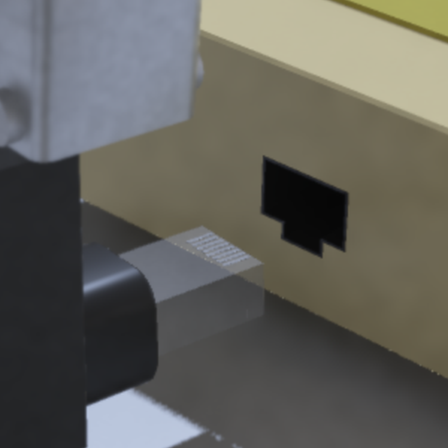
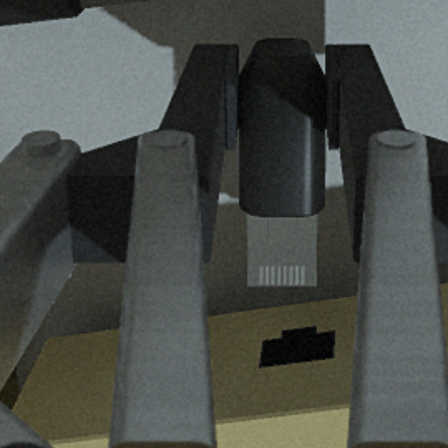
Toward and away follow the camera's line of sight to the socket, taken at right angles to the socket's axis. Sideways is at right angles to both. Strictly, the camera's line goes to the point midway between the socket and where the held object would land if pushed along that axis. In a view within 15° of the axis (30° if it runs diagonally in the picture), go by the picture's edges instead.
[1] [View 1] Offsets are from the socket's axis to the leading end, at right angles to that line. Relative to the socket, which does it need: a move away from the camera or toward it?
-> toward
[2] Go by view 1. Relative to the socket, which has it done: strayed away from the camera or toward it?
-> away
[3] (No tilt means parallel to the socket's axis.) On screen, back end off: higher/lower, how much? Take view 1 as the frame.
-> Higher, 8°
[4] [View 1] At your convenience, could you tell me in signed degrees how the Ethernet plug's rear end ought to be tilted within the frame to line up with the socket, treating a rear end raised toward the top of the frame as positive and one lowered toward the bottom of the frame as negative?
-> -8°
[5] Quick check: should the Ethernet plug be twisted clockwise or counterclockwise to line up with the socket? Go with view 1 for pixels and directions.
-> clockwise
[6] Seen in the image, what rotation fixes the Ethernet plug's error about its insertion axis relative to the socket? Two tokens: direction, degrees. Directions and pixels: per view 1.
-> clockwise 4
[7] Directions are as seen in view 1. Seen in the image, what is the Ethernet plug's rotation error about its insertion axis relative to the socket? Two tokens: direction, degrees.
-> anticlockwise 4
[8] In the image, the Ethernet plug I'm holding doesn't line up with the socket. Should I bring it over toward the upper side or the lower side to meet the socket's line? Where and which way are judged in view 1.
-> upper
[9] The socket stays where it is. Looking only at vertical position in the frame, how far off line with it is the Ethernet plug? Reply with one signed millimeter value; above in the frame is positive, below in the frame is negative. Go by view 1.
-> -2.6 mm
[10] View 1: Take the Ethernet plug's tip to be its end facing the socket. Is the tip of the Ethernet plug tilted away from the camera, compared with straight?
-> No
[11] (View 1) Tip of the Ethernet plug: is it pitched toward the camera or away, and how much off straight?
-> Toward, 8°
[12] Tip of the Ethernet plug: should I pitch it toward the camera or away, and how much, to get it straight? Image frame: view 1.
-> Away, 8°
